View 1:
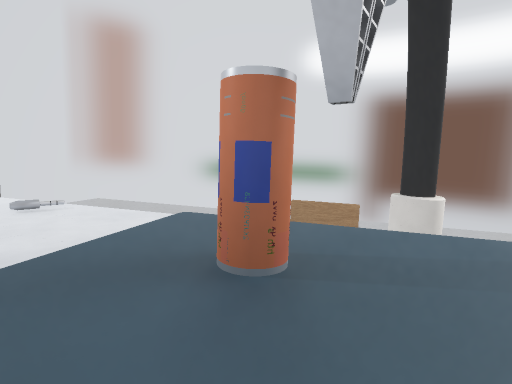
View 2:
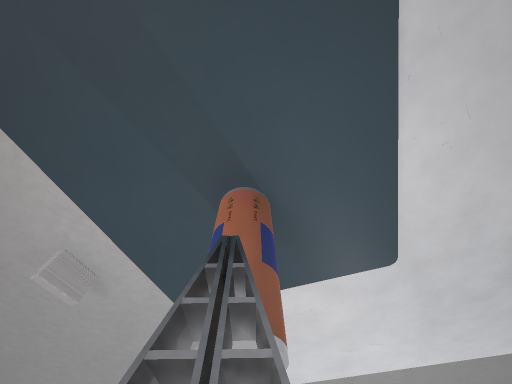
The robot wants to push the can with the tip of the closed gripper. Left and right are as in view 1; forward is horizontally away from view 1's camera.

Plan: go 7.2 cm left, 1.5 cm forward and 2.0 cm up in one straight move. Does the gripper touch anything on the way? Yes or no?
Yes
